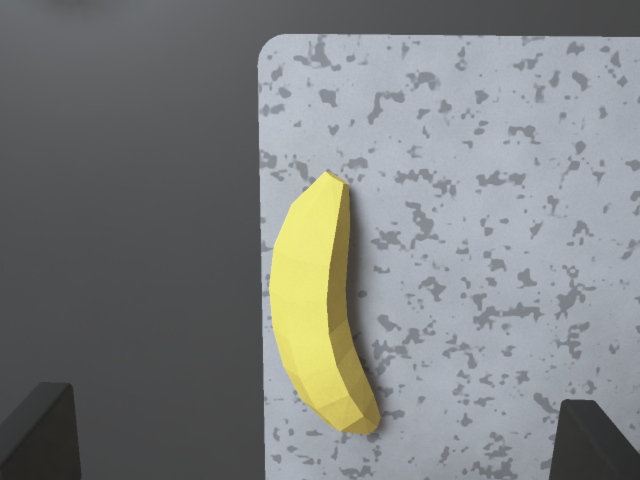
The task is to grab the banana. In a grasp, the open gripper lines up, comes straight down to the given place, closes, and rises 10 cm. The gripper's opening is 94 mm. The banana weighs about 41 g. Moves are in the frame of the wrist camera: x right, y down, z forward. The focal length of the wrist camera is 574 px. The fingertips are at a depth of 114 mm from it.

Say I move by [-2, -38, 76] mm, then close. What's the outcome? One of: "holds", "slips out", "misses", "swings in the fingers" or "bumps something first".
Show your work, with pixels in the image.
Open fingertips: [170, 241] and [454, 250]
Their height above the table: 31 mm
Way in: clear.
Between the pads: nothing. They close 7 mm short of it.
Answer: misses
